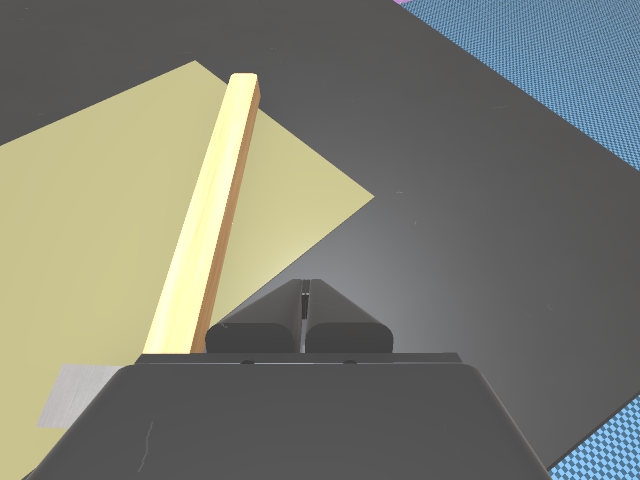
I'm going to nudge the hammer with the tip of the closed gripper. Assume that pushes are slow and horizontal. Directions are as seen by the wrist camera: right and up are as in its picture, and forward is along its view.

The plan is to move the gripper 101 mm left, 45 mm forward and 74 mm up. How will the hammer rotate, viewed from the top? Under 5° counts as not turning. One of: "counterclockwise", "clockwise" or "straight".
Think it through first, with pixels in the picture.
The push goes from [306, 291] to [162, 173].
In the picture, it goes mostly left.
The center of mass is at [164, 359].
The push's line passes above the center of mass.
Pushing left, above the center of mass, turns it counterclockwise.
Answer: counterclockwise
